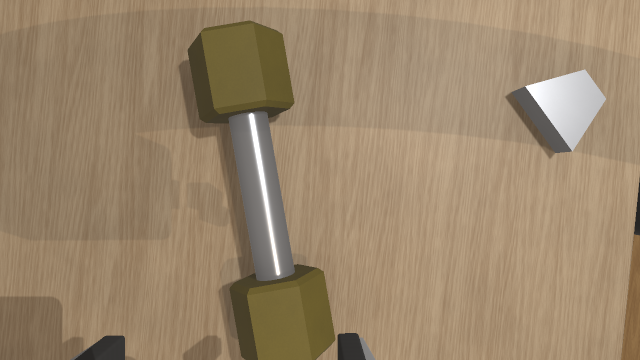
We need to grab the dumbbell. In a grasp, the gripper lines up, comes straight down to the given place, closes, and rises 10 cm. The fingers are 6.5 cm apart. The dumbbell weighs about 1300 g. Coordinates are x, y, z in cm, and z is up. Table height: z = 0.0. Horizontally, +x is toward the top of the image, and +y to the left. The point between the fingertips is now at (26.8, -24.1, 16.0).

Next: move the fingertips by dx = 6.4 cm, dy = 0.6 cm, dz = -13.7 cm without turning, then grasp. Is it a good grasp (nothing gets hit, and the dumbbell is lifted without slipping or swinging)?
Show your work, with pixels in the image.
Open fingertips: (210, 162) and (315, 161)
Their height above the table: 2.3 cm
Way in: clear.
The fingers overlap it by 1.5 cm from their tips.
Width at the pads: 2.5 cm
Once gripped, the pads press on it about 5° from head-on.
Weight: about 1300 g
Center of mass: (261, 195), 2.1 cm horizontally from the middle of where it's gripped
That's more twist than the pads can resist.
Answer: No.

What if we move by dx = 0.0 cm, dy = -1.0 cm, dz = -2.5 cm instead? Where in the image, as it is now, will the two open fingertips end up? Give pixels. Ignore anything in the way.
(182, 325) and (359, 324)

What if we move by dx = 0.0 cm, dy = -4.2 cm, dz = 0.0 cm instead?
(262, 353) and (471, 351)
